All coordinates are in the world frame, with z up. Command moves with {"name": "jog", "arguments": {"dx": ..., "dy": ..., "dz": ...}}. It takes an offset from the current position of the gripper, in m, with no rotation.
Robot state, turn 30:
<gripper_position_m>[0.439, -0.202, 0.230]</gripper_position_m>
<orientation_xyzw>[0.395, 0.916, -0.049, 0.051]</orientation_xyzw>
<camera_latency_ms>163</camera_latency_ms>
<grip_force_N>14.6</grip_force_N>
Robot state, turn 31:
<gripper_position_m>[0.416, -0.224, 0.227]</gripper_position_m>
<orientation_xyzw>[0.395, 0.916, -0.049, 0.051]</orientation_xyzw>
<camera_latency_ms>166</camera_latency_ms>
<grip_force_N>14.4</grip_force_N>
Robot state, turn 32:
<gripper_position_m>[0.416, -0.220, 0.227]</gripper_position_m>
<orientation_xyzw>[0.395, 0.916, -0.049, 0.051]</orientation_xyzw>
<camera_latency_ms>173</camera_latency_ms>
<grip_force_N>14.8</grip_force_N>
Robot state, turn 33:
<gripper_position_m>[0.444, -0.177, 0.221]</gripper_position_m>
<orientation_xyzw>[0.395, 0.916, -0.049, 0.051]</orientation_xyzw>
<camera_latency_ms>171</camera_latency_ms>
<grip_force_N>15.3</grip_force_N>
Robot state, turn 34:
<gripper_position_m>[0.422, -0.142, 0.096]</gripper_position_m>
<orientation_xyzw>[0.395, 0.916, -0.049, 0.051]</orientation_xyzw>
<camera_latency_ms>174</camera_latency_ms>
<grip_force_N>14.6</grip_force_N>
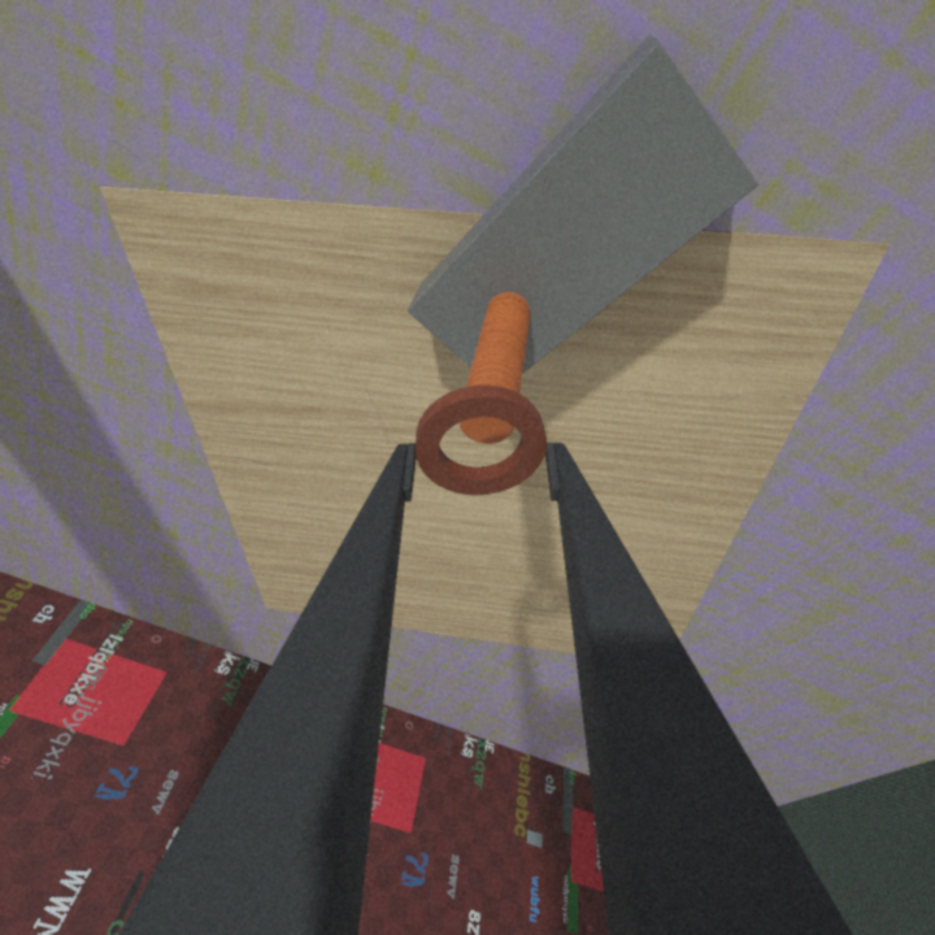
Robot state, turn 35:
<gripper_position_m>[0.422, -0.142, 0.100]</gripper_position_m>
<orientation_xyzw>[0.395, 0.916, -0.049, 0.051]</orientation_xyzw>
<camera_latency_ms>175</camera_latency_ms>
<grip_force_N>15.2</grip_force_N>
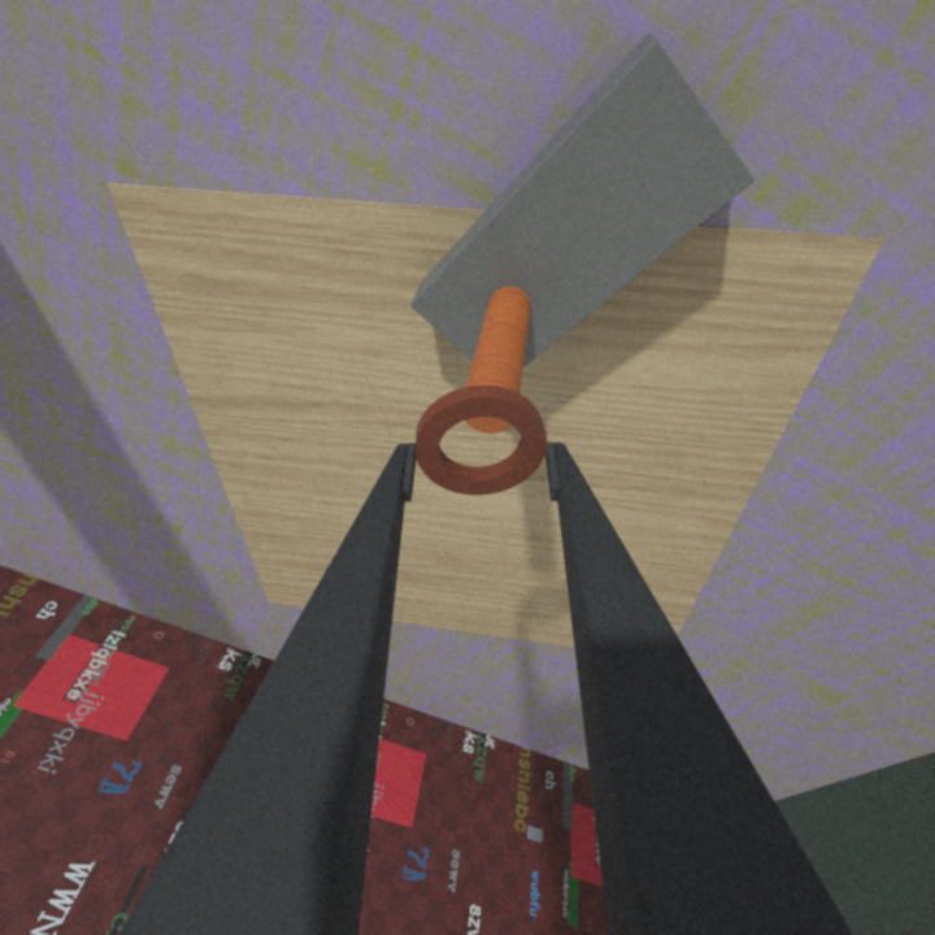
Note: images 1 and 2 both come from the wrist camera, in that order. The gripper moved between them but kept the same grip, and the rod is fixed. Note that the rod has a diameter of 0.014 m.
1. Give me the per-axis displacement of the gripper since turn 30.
[-0.017, 0.060, -0.130]
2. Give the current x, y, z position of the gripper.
[0.422, -0.142, 0.100]
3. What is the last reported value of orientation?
[0.395, 0.916, -0.049, 0.051]
